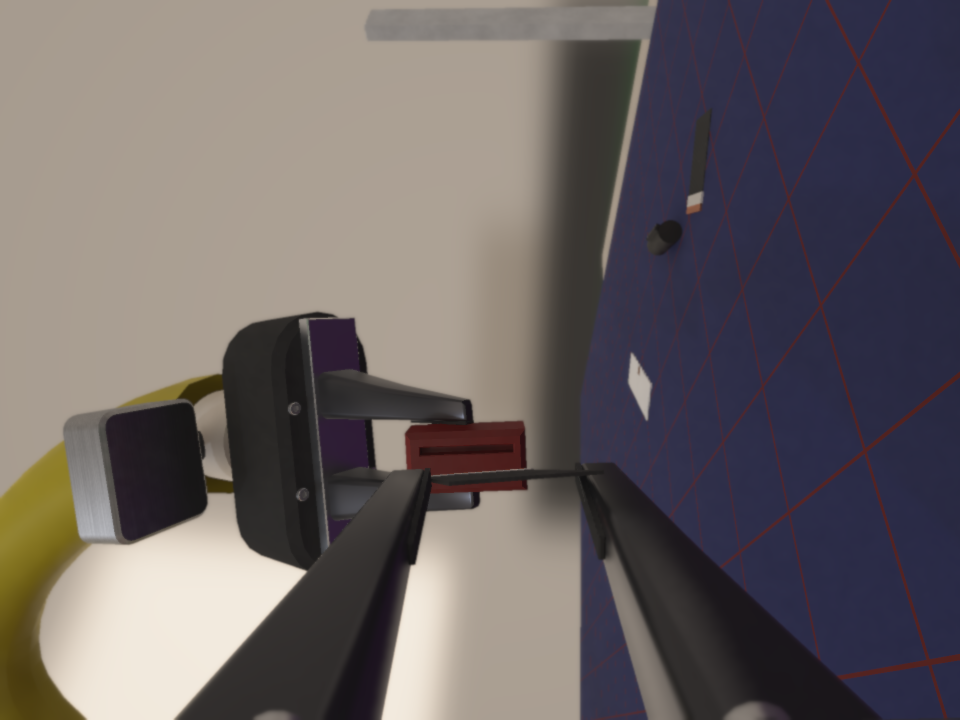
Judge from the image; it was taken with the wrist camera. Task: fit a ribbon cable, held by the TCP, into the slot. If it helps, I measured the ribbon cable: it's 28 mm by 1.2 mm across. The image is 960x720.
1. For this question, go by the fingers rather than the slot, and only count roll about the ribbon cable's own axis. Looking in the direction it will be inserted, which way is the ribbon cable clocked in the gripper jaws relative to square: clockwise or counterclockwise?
Counterclockwise

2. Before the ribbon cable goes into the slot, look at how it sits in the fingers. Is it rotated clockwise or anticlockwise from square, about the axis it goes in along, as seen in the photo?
It's rotated anticlockwise from square.

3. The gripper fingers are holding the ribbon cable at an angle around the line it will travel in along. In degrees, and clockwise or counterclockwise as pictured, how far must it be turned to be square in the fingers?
2 degrees, clockwise

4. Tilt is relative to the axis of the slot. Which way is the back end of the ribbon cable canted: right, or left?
It's canted right.

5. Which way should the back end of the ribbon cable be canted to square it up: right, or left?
It should be canted left.

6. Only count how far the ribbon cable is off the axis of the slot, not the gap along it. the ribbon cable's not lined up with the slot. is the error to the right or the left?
to the right

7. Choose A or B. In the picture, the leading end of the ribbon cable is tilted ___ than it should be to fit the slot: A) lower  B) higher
A

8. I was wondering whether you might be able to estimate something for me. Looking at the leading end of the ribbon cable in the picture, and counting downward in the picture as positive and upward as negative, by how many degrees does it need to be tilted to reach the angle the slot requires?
-15°
